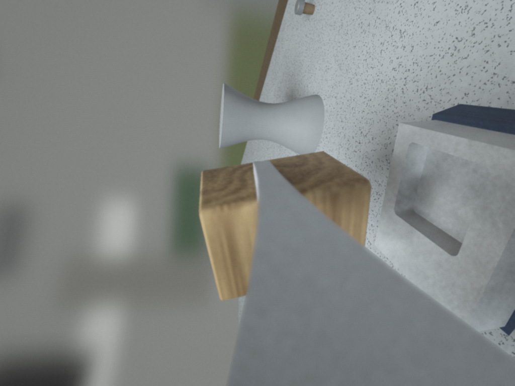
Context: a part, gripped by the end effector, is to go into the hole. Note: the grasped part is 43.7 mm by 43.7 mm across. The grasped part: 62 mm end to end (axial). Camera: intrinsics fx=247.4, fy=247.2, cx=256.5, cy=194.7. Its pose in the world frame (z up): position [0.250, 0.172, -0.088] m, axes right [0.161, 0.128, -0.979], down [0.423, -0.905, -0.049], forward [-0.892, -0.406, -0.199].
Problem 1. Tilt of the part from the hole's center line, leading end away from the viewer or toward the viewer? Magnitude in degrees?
toward, 1.0°
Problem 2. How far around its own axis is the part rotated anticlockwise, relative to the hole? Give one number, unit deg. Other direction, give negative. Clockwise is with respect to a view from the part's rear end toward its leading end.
0.0
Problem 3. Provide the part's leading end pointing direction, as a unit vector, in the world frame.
[-0.02, 0.24, -0.97]
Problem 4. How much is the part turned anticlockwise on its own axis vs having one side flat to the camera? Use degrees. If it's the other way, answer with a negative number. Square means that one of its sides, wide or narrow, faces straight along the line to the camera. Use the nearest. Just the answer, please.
-32.6
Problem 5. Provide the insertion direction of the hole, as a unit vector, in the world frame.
[0.00, 0.17, -0.99]
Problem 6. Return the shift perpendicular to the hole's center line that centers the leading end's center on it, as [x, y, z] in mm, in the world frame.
[-0.1, -0.1, 0.0]
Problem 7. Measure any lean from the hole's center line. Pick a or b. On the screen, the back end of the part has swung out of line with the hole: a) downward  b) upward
a
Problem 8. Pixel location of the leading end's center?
(341, 205)
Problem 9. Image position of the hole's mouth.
(430, 195)
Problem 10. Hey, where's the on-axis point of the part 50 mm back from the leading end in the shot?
(237, 225)
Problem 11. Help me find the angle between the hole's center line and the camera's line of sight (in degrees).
47.8°
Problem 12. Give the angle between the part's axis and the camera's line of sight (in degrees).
65.3°
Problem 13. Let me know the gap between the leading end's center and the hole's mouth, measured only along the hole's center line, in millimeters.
47.3 mm
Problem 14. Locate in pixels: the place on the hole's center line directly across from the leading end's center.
(341, 205)
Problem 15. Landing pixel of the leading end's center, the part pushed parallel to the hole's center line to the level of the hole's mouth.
(430, 195)
